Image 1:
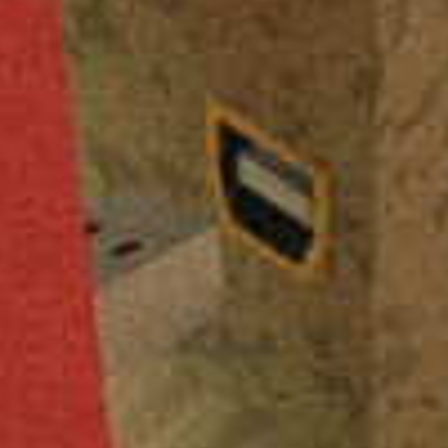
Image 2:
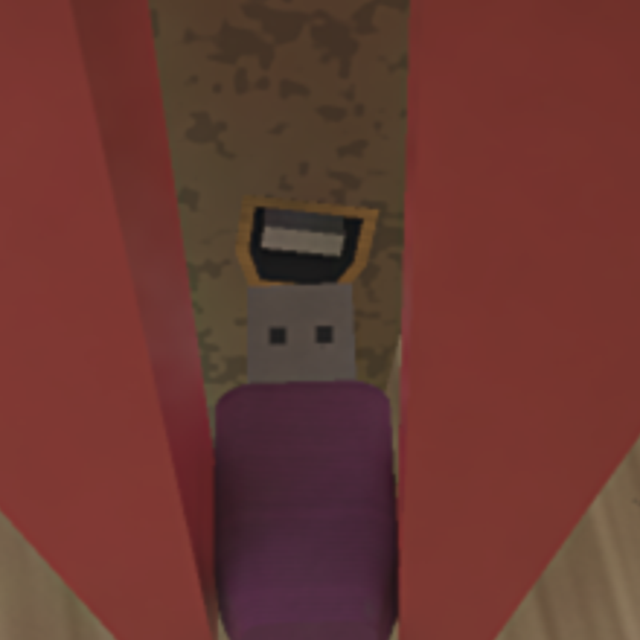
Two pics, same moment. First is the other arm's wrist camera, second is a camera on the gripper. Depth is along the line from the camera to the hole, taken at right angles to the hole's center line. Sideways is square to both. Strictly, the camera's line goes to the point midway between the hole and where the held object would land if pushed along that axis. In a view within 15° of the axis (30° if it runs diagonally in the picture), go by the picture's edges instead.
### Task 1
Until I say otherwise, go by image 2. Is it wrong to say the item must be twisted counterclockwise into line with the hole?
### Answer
Yes

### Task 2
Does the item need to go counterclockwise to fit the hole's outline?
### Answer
No

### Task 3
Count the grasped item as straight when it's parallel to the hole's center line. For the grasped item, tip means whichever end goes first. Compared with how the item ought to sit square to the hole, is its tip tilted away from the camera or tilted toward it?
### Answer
Away from the camera

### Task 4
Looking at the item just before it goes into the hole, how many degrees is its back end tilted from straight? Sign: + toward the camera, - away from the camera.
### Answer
+4°
